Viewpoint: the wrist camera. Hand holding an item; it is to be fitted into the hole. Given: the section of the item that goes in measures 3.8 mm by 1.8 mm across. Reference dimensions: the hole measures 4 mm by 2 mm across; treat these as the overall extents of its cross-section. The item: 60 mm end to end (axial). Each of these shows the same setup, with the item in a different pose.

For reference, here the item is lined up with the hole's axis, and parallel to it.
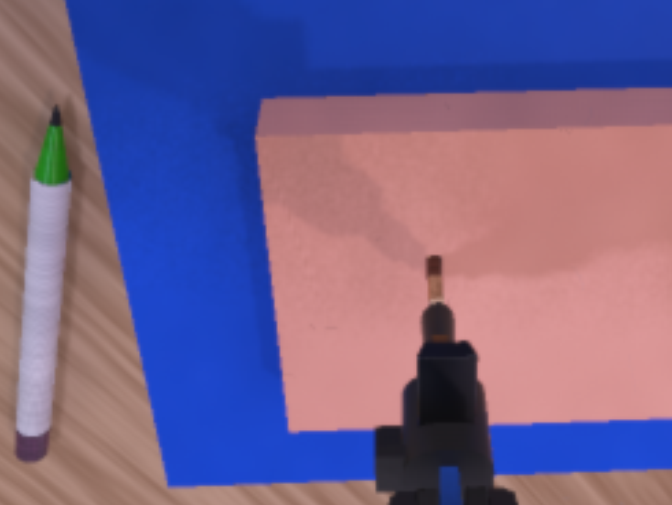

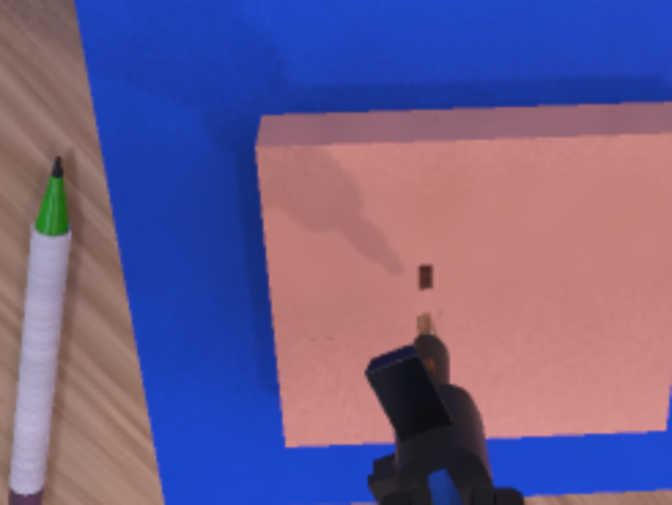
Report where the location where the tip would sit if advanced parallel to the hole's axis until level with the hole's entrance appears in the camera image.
(424, 286)

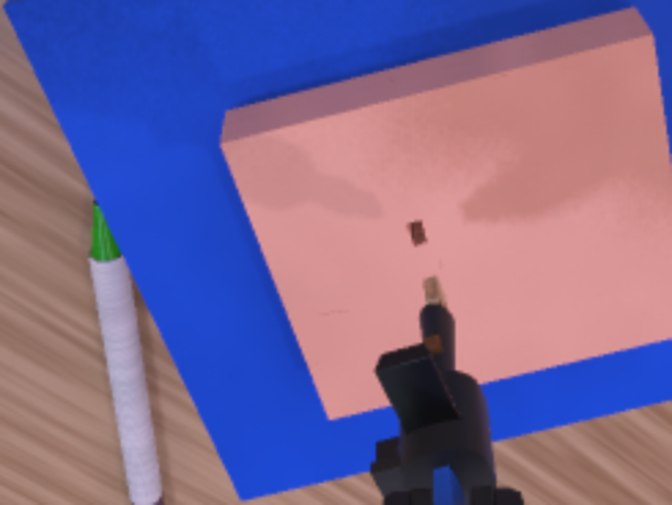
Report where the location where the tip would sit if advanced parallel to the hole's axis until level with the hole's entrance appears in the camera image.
(426, 230)
